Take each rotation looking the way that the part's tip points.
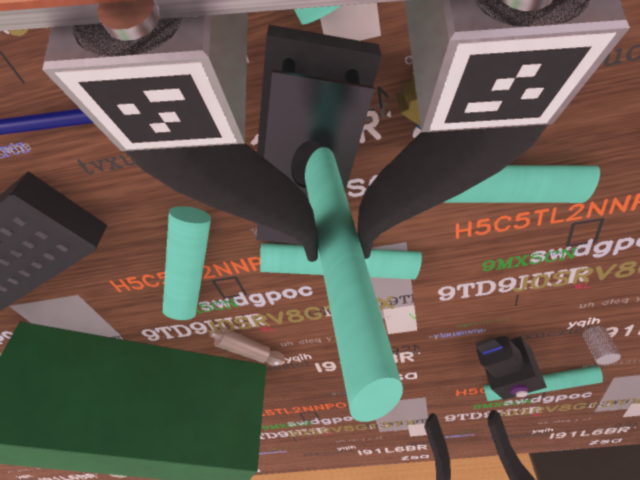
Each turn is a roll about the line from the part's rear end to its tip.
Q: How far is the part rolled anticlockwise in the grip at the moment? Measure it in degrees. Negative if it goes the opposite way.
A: -12
